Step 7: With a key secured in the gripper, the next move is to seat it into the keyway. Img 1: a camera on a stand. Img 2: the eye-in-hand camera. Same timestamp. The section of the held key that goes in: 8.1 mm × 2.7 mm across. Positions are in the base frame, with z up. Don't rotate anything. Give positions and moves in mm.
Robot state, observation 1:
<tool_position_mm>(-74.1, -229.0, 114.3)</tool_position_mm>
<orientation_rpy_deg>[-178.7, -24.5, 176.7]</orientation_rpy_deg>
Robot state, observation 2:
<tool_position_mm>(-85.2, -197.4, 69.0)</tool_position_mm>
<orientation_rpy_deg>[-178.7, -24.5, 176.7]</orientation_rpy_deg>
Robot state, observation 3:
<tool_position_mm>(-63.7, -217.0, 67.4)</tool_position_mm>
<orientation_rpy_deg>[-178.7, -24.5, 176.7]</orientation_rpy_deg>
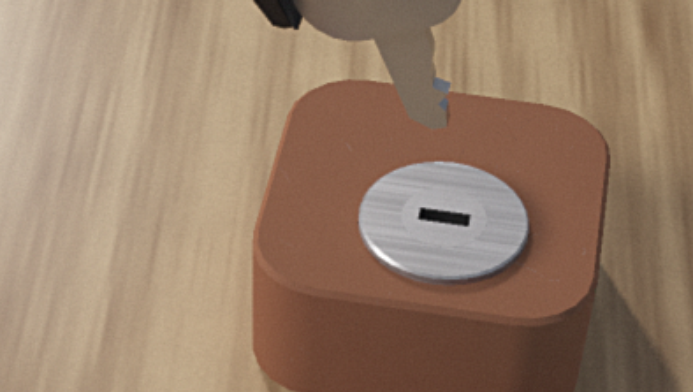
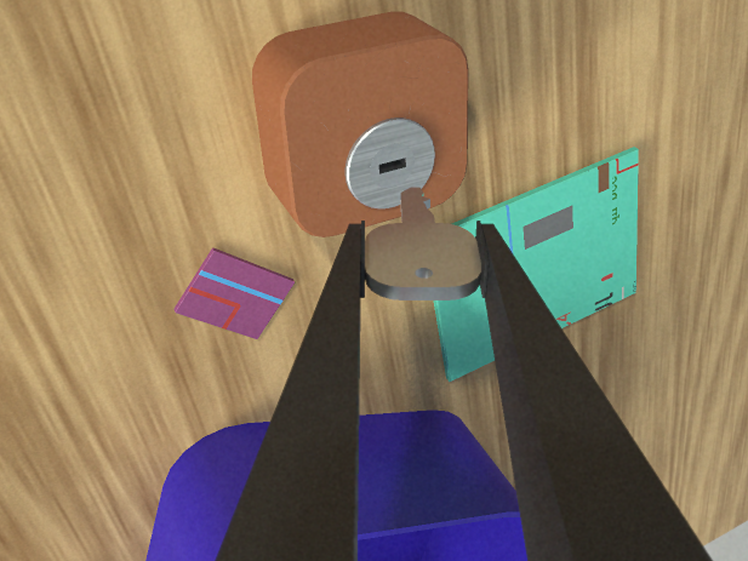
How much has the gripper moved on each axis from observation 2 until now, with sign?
(21.5, -19.6, -1.6)
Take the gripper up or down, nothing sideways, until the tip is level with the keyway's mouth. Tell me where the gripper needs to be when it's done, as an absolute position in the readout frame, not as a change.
(-63.7, -217.0, 49.0)
